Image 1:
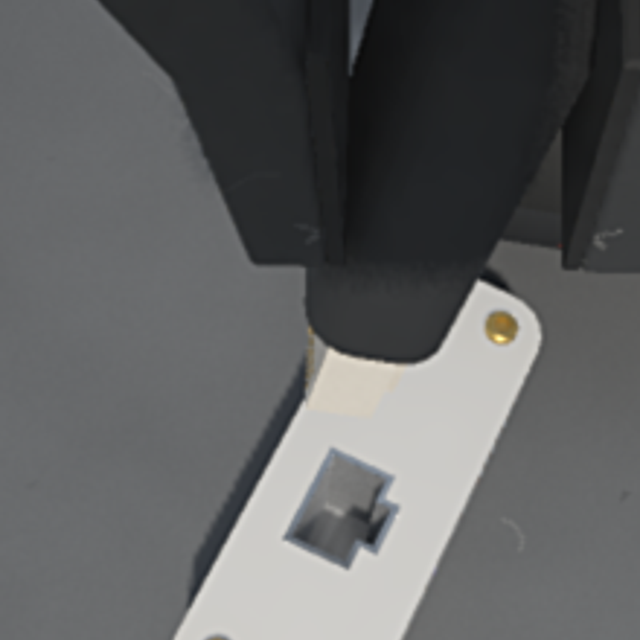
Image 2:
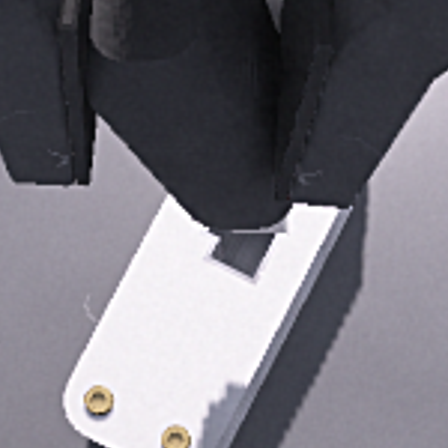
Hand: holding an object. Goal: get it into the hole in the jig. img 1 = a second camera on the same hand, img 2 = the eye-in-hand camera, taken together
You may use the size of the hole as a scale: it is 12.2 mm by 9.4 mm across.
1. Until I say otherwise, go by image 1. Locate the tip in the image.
(339, 363)
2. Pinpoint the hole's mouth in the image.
(339, 507)
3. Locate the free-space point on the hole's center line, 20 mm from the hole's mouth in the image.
(354, 432)
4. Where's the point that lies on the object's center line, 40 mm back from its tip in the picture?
(462, 66)
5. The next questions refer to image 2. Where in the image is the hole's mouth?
(250, 232)
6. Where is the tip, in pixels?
(263, 187)
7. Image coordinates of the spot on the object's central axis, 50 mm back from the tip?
(162, 13)
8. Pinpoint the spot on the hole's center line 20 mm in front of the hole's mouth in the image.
(246, 192)
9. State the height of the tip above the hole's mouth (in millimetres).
30 mm
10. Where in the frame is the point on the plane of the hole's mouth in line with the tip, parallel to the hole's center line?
(265, 248)
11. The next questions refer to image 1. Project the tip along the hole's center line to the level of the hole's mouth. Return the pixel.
(320, 488)
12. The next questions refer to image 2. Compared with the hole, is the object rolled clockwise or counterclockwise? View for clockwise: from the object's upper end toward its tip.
Counterclockwise
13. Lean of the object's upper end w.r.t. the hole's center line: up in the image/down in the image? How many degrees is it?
Down, 1°
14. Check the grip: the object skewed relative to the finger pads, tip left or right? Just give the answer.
Right
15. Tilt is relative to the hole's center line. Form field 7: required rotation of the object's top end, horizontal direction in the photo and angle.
Right, 8°
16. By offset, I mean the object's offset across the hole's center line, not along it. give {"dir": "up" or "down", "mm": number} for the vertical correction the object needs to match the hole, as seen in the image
{"dir": "up", "mm": 3}
